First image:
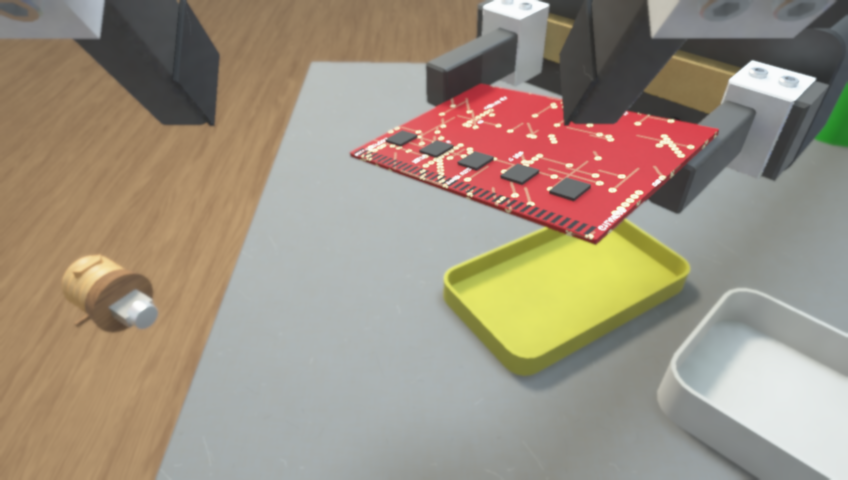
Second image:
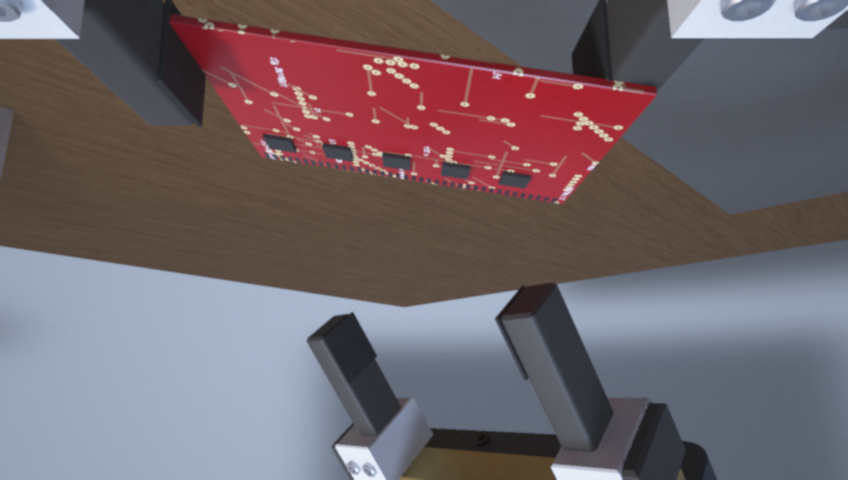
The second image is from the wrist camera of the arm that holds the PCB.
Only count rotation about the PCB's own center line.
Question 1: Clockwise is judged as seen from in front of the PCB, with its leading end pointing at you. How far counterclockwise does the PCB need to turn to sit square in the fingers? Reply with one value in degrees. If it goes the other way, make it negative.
-10
